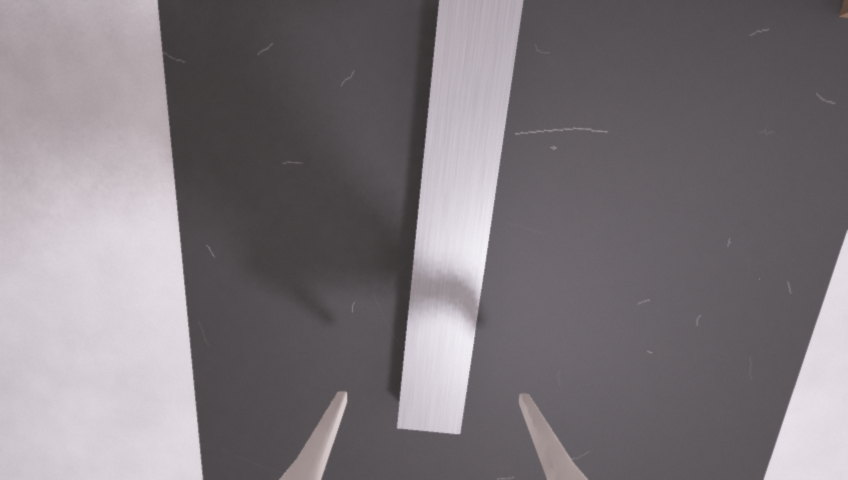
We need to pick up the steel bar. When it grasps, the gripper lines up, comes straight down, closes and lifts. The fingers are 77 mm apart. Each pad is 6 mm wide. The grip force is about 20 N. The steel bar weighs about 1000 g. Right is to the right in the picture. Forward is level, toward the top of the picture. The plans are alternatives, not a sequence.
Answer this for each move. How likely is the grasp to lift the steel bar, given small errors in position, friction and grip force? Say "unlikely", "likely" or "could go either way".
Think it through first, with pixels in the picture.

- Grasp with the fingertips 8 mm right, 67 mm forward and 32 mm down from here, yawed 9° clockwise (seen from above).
Open fingertips: (372, 224) and (525, 248)
Their height above the table: 8 mm
Way in: clear.
The fingers overlap it by 11 mm from their tips.
Width at the pads: 33 mm
Once gripped, the pads press on it head-on.
Weight: about 1000 g
Center of mass: (450, 236), 1 mm horizontally from the middle of where it's gripped
The pads can hold that.
Answer: likely

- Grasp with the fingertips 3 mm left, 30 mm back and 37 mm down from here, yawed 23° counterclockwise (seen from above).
Open fingertips: (365, 422) and (489, 378)
Their height above the table: 3 mm
Way in: clear.
The fingers overlap it by 17 mm from their tips.
They meet a corner or a slope.
That's too steep for friction to hold.
Answer: unlikely

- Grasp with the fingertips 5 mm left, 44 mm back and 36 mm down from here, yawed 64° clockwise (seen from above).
Open fingertips: (392, 368) and (450, 471)
Their height above the table: 3 mm
Way in: clear.
The fingers overlap it by 16 mm from their tips.
They only catch its edge, so the first finger pushes it aside.
Answer: unlikely
